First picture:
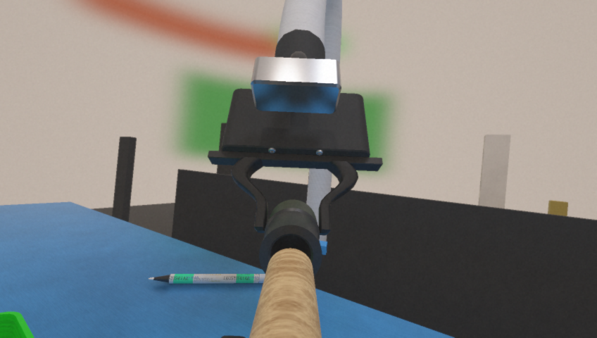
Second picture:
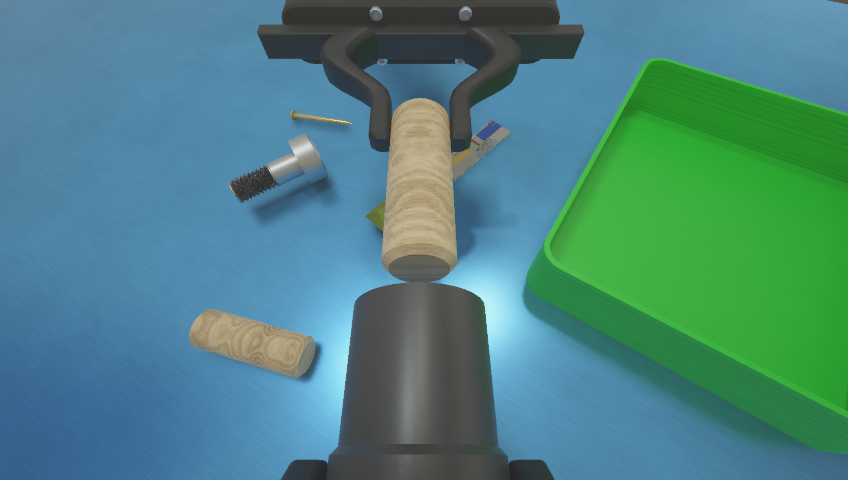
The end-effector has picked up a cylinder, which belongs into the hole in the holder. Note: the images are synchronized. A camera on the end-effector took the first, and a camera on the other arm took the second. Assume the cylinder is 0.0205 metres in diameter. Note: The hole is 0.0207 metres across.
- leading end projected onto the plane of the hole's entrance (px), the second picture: (418, 311)
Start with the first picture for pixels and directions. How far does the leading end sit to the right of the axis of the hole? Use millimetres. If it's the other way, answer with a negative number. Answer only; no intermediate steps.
0
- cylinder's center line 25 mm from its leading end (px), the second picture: (419, 196)
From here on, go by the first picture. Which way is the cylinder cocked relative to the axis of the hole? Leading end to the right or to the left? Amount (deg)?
0°
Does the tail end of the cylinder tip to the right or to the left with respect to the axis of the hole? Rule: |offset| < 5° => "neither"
neither
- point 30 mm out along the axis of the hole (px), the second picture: (420, 212)
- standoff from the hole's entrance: 12 mm
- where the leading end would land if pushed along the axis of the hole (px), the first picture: (290, 257)
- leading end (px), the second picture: (419, 269)
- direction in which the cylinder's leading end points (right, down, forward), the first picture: [0.00, -0.07, 1.00]
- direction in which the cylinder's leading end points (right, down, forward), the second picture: [0.00, 0.84, -0.54]
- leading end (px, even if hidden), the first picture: (290, 268)
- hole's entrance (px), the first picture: (290, 255)
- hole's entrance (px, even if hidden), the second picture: (419, 310)
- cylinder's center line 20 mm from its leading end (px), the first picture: (288, 293)
